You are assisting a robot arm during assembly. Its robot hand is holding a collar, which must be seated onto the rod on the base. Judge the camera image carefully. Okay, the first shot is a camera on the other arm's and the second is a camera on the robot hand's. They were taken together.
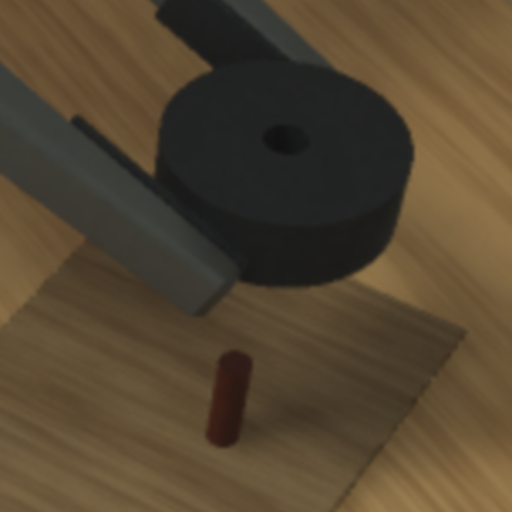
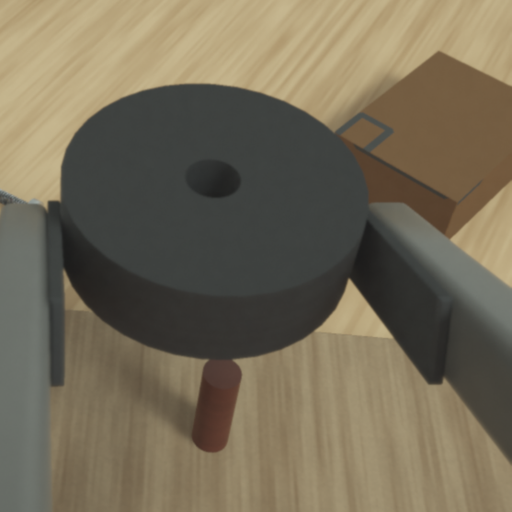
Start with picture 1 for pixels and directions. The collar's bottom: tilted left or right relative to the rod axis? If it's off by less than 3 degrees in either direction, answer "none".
none
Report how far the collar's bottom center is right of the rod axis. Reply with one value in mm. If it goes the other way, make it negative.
1.7
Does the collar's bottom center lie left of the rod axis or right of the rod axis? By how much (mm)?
1.7 mm right
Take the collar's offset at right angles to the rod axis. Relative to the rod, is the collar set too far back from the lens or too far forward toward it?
Too far back from the lens, 6.4 mm.
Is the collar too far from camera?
Yes
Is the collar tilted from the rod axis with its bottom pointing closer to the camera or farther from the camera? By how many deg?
0 degrees
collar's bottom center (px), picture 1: (274, 204)
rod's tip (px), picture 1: (235, 363)
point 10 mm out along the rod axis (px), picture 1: (242, 322)
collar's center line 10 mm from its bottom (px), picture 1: (283, 155)
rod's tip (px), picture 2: (222, 372)
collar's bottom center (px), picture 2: (202, 244)
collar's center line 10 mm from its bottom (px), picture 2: (210, 195)
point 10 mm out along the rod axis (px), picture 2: (229, 335)
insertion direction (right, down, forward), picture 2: [-0.01, 0.72, 0.69]
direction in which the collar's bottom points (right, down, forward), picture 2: [-0.01, 0.72, 0.69]
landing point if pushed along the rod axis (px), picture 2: (183, 373)
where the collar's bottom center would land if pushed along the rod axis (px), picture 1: (248, 340)
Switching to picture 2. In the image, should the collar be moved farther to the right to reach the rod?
Yes
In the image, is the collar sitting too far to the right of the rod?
No
